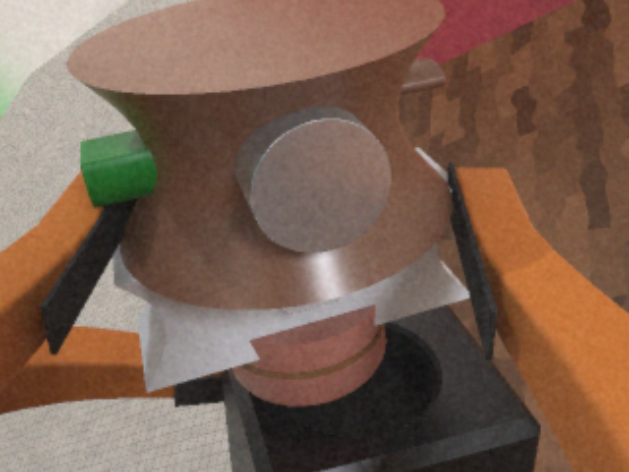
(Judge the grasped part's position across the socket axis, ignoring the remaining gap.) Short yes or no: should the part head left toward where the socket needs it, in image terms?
No
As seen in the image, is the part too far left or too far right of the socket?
Too far left
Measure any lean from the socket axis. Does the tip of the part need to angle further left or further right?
Further left
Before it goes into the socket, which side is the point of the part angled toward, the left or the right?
It's angled toward the right.
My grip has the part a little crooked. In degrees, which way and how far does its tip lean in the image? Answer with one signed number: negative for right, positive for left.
-6°
